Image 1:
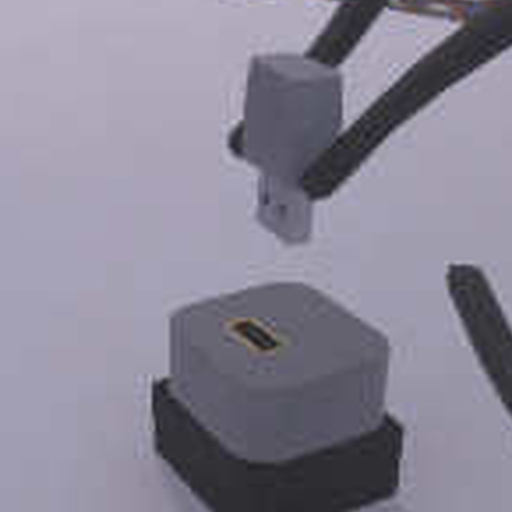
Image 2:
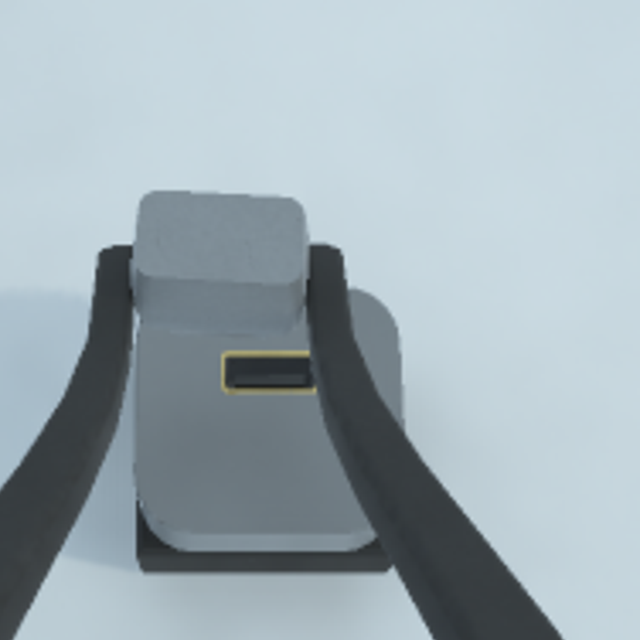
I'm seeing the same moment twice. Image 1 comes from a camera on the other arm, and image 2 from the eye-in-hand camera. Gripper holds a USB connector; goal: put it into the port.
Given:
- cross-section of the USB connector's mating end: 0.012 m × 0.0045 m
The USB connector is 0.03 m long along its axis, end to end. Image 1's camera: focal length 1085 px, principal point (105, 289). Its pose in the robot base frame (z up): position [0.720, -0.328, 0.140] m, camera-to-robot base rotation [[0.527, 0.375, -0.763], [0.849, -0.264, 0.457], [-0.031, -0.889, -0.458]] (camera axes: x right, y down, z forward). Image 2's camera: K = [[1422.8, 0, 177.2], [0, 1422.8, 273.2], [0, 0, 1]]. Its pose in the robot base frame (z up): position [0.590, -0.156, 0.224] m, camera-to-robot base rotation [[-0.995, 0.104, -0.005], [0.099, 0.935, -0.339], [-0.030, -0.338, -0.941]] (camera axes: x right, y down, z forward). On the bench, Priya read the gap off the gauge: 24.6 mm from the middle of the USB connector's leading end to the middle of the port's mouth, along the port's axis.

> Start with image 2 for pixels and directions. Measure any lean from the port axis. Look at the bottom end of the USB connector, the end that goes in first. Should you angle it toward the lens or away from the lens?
toward
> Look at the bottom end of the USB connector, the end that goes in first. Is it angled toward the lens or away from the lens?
away
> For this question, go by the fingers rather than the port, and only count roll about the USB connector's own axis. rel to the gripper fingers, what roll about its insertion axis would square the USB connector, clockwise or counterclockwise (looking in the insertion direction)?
counterclockwise
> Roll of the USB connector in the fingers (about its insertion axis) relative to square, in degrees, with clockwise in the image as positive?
4°
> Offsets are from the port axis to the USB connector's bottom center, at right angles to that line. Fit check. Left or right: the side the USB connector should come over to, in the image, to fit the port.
Right
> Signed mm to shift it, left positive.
-7 mm
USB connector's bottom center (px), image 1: (282, 232)
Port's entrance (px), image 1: (255, 335)
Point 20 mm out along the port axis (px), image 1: (259, 242)
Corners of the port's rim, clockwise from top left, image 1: (228, 325), (249, 319), (284, 346), (262, 352)
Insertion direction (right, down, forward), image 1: [0.03, 0.89, 0.46]
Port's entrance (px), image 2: (270, 372)
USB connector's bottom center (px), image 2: (220, 319)
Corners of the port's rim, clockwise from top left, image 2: (225, 355), (314, 354), (315, 389), (225, 389)
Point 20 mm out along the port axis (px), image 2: (275, 328)
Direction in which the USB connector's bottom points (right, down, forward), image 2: [0.03, 0.31, 0.95]
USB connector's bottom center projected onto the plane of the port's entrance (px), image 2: (220, 374)
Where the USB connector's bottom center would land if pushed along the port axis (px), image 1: (277, 350)
